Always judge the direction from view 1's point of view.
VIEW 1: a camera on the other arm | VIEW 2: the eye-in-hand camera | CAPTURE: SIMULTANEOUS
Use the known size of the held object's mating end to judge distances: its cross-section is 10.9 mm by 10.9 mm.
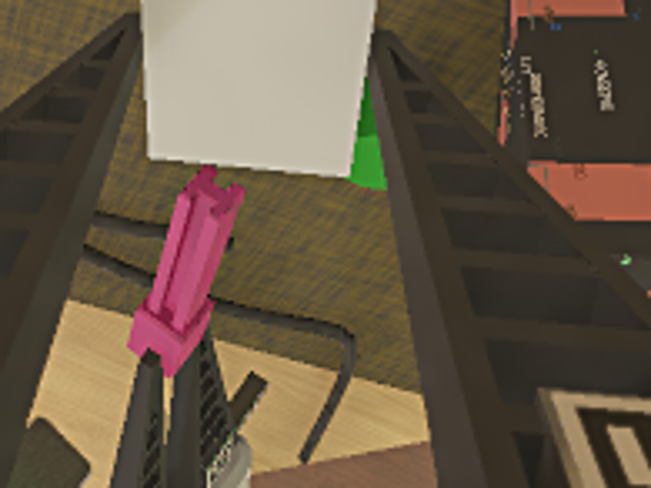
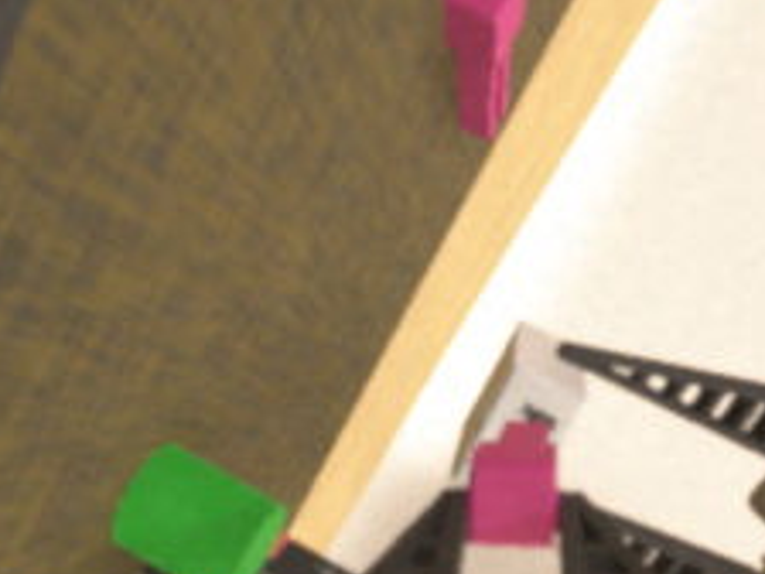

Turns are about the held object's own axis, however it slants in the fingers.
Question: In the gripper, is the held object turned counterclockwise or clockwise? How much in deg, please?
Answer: 0 deg
